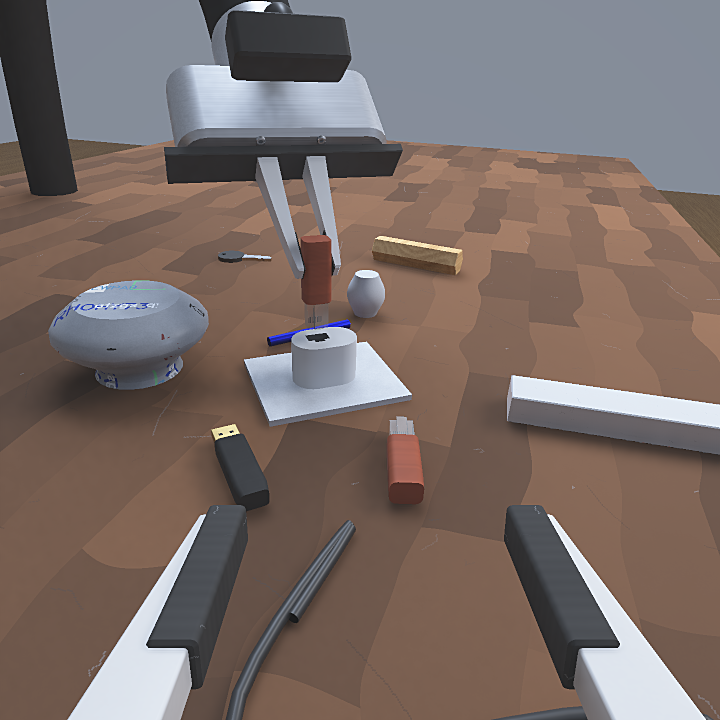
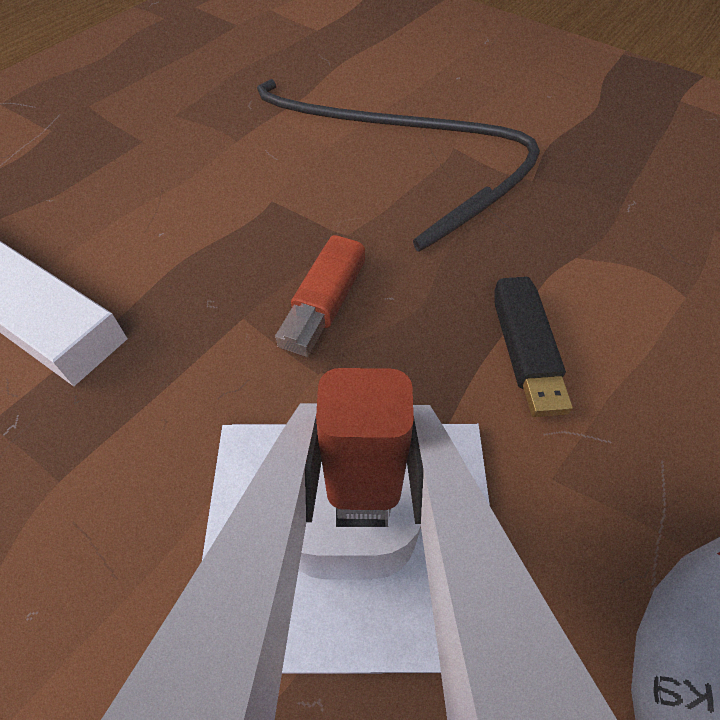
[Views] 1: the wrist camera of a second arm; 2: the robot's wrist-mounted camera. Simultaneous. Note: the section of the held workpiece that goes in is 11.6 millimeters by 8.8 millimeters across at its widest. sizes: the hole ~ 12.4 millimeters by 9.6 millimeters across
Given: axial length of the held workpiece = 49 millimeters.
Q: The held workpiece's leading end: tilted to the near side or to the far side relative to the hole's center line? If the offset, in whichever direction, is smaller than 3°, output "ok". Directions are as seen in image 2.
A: ok
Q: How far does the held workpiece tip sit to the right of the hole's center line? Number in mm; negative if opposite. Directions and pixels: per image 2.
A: 0
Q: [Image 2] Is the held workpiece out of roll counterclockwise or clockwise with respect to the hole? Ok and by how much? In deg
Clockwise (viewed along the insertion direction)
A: Clockwise, 1.1°
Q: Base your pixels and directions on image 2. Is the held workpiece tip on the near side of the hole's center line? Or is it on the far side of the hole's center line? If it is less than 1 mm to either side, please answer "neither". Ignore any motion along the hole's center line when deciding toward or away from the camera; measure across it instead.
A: neither
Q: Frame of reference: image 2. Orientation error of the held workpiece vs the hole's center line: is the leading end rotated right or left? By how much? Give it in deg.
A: 0.0°
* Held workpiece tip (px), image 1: (316, 325)
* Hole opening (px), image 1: (317, 336)
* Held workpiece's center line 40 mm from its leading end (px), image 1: (316, 255)
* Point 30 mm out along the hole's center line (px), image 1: (317, 286)
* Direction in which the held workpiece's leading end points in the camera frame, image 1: [-0.03, 0.88, 0.48]
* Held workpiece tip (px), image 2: (363, 504)
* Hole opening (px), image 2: (361, 511)
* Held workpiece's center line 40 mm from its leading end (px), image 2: (364, 427)
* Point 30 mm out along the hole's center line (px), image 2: (362, 461)
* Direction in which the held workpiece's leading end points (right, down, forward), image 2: [0.00, 0.55, 0.84]
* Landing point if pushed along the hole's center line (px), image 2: (363, 514)
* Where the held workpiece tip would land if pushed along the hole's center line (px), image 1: (316, 336)
